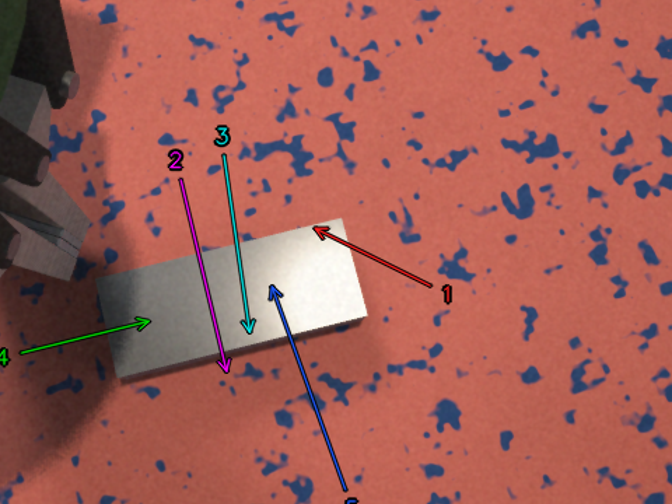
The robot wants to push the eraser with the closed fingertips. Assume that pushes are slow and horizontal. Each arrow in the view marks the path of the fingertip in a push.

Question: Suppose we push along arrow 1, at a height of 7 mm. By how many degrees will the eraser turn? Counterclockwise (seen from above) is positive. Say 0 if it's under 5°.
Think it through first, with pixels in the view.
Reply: The push goes from (430, 285) to (315, 228).
In the view, it goes mostly left.
The center of mass is at (232, 300).
The push's line passes above the center of mass.
Pushing left, above the center of mass, turns it counterclockwise.
Answer: 25
